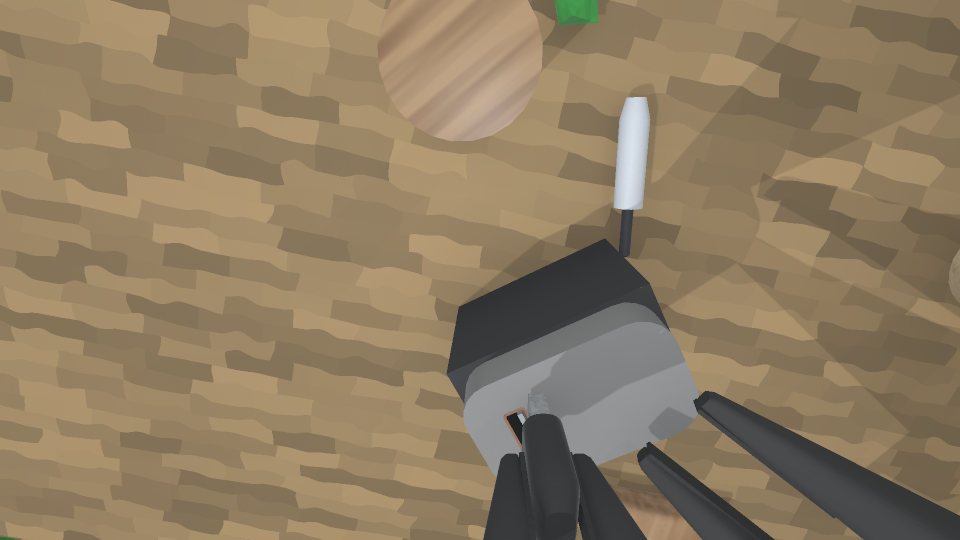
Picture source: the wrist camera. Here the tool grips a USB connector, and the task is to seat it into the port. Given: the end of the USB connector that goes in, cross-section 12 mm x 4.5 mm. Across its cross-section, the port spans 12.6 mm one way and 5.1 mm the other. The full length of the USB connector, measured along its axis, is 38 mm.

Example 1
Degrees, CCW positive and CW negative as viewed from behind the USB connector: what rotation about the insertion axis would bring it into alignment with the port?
26.9°

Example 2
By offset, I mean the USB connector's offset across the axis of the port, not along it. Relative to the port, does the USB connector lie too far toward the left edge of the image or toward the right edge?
It lies too far toward the right edge.

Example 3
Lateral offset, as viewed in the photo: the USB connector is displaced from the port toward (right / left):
Right

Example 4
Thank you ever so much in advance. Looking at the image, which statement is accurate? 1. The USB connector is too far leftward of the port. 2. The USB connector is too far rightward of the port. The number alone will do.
2

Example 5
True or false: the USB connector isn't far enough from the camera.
True

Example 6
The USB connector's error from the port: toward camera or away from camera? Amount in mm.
Toward camera, 6 mm.

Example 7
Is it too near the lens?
Yes
